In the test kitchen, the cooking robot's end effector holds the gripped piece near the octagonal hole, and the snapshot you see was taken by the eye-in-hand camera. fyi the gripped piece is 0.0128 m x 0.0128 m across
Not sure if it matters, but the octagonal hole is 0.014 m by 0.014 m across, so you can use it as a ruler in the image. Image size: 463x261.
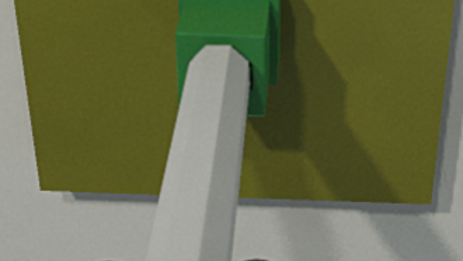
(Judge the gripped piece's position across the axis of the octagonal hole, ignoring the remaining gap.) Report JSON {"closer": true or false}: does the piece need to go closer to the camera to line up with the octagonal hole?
{"closer": false}
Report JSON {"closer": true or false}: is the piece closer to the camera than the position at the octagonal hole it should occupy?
{"closer": true}
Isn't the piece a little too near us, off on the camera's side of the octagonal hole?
Yes
